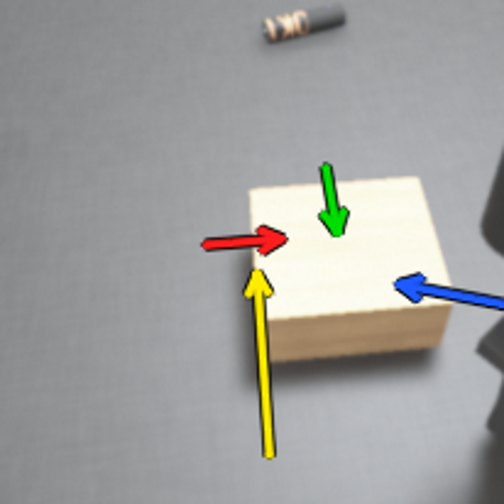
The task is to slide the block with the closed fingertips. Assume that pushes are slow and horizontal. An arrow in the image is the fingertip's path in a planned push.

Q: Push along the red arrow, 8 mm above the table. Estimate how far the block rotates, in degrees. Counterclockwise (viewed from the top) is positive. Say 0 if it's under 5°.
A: -18
